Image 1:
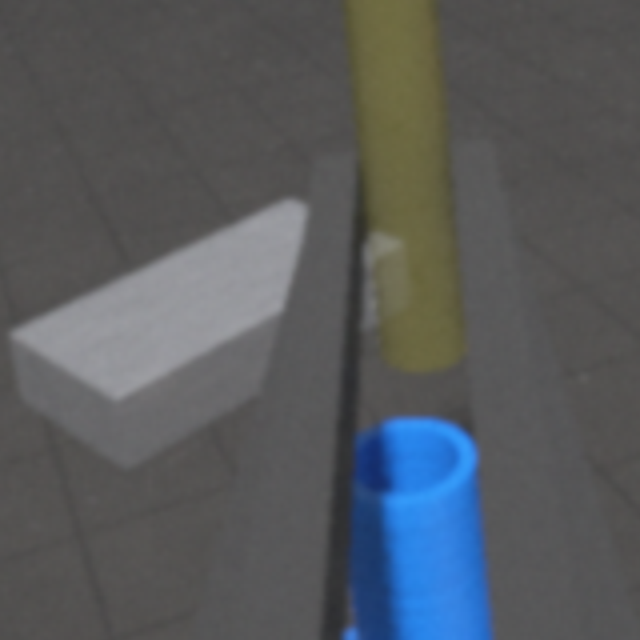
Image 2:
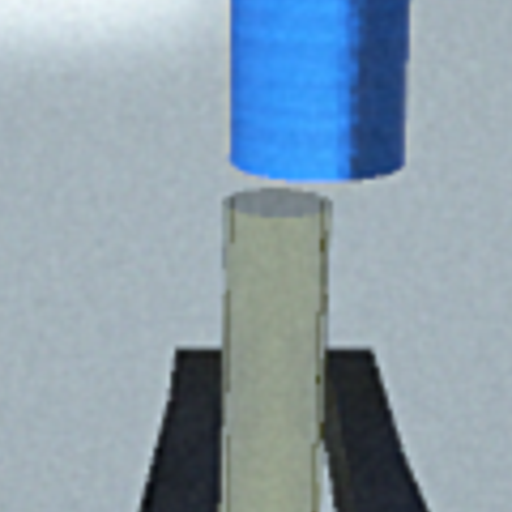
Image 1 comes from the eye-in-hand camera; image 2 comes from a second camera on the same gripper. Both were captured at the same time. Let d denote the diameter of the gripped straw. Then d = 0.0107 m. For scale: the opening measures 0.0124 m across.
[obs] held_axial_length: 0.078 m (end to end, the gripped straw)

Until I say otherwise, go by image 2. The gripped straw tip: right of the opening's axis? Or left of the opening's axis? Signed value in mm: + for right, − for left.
-4
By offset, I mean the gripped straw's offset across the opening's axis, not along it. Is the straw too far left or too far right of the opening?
left
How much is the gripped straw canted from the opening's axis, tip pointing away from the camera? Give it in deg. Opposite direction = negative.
-1.3
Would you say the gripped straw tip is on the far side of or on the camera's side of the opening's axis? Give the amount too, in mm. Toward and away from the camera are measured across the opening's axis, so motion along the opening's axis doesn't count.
Far side, 11 mm
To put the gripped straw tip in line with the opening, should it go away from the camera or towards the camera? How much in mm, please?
Towards, 11 mm
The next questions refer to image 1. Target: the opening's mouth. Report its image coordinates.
(404, 460)
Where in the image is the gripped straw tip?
(424, 348)
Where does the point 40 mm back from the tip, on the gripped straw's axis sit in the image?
(392, 27)
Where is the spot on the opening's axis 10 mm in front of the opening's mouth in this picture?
(395, 381)
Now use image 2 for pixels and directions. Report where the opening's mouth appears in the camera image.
(316, 161)
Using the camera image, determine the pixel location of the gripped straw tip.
(277, 202)
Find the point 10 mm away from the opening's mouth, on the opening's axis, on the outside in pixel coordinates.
(314, 266)
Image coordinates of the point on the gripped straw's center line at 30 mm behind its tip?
(271, 476)
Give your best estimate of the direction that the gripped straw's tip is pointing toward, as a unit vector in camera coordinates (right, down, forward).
[0.01, -0.97, -0.25]
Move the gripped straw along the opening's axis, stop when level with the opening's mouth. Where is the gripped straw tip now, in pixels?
(278, 134)
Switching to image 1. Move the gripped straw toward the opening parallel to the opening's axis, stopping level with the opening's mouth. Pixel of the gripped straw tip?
(430, 399)
